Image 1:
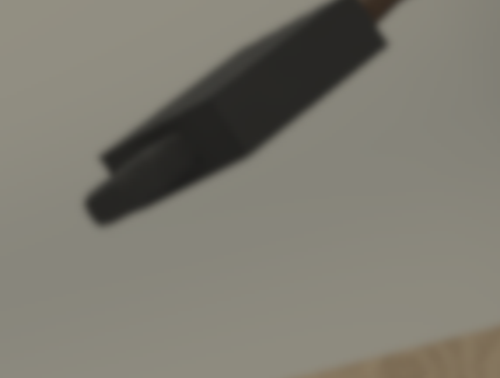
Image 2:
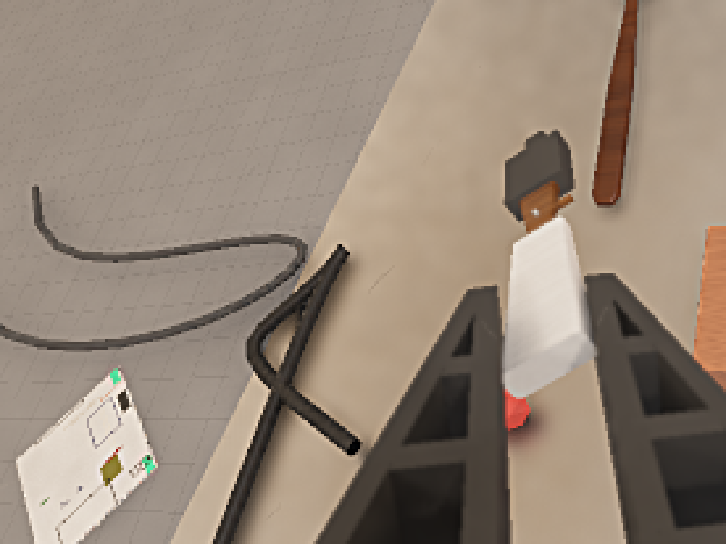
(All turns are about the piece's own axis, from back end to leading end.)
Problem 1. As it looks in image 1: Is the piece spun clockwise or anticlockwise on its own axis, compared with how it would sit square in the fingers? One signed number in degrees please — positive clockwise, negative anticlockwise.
29

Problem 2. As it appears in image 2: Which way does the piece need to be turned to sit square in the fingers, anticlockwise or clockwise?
clockwise

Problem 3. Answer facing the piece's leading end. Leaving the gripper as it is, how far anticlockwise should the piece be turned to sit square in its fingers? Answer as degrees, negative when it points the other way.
29

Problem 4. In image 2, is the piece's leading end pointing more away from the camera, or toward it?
away
